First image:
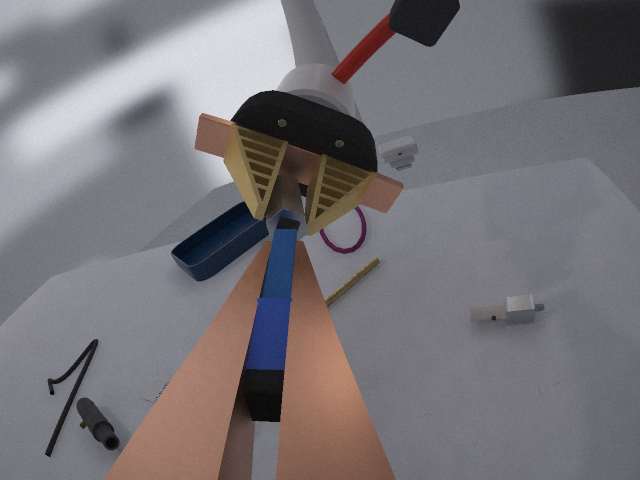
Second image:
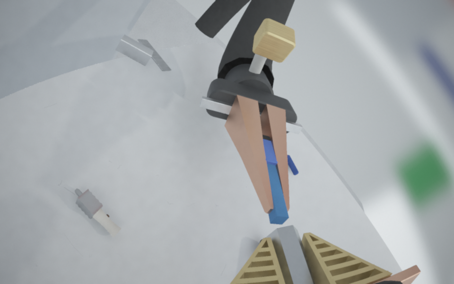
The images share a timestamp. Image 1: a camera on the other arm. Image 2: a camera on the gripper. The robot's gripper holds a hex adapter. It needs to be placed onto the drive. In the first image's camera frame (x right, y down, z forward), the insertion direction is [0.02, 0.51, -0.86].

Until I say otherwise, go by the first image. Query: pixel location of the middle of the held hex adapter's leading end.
(287, 228)

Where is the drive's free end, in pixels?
(285, 238)

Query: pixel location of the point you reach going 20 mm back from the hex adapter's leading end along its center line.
(285, 208)

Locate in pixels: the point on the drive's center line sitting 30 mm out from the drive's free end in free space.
(289, 208)

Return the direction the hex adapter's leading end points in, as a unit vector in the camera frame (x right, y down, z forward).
[0.13, 0.53, -0.84]

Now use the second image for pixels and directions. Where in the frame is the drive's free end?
(279, 220)

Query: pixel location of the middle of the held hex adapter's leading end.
(282, 233)

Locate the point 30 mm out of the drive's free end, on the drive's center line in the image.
(288, 263)

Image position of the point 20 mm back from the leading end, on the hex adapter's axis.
(291, 262)

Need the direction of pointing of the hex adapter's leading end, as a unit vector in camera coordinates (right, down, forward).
[-0.15, -0.64, 0.76]

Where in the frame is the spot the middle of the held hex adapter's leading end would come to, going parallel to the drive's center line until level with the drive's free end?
(279, 220)

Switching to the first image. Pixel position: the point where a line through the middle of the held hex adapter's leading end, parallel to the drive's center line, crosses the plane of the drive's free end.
(285, 238)

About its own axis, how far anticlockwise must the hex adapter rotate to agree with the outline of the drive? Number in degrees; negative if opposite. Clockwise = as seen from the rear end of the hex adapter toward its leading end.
-20

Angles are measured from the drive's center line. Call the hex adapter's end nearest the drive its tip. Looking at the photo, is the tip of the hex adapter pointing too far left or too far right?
It's pointing too far right.

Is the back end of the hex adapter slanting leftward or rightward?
It slants leftward.

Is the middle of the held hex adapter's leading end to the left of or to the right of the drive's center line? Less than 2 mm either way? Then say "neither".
neither

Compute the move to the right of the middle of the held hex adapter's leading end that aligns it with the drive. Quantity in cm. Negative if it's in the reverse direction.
0.00

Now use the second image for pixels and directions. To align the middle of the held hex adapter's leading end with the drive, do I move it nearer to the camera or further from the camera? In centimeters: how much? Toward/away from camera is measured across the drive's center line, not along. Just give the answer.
0.00 cm

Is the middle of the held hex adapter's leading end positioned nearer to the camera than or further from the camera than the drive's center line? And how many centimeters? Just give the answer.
0.00 cm
